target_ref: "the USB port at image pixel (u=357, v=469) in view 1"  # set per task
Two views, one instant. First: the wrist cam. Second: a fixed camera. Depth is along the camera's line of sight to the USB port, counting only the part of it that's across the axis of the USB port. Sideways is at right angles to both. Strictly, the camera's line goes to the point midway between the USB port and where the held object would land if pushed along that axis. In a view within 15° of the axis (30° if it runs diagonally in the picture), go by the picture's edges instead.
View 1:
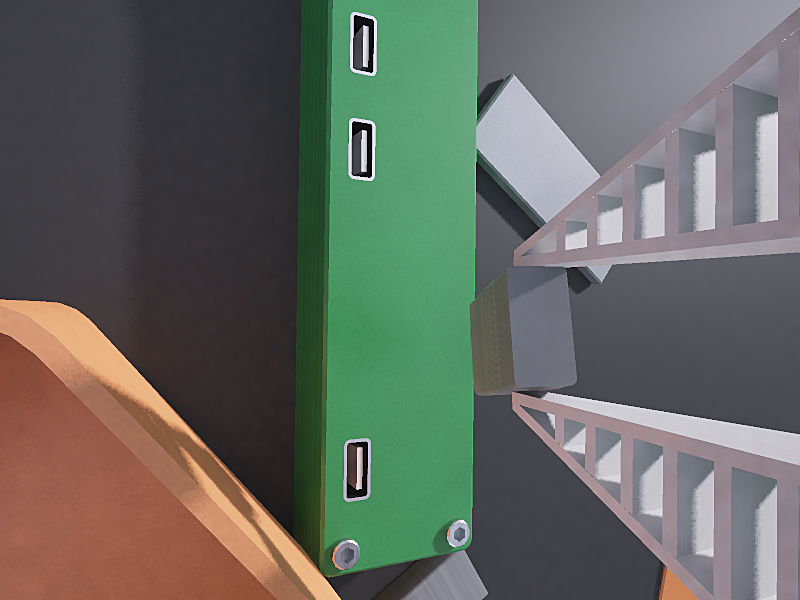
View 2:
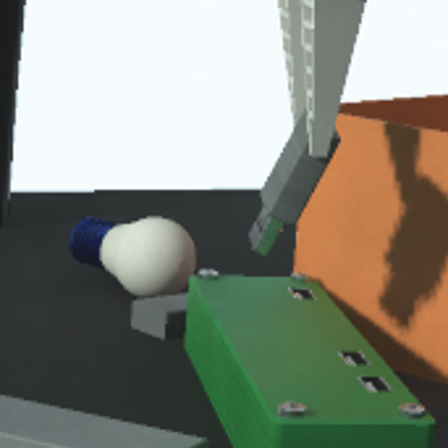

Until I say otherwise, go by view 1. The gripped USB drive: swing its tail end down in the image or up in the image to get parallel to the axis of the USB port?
down

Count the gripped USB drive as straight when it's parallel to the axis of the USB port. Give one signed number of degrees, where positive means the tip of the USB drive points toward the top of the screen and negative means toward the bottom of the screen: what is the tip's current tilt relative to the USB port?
-2.2

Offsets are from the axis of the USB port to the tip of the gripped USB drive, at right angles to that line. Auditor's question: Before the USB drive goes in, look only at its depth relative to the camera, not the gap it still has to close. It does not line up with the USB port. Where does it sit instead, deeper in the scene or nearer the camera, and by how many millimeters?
Deeper in the scene, 9 mm

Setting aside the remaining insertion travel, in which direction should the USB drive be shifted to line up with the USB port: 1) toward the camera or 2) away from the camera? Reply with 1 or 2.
1

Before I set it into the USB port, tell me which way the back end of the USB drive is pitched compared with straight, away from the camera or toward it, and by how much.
Toward the camera by 24.1°

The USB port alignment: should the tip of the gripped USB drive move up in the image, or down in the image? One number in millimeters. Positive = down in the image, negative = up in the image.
33

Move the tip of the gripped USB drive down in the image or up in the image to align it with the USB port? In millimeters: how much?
down, 33 mm
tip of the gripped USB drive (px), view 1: (481,354)
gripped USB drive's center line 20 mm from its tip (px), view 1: (505,342)
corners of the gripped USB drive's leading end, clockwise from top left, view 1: (469,326), (490,326), (493,382), (473,382)
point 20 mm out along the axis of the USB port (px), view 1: (394,495)
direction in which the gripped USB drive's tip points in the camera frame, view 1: [-0.07, 0.20, 0.98]
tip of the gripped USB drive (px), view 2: (257,245)
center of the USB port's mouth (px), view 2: (302,294)
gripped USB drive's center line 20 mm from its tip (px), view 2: (289,186)
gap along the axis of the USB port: 20 mm
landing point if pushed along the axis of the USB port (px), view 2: (252,314)
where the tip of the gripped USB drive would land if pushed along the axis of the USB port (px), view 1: (435,347)

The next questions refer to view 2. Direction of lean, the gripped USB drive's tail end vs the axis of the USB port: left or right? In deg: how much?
right, 23.2°

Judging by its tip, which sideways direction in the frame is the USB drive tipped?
Left
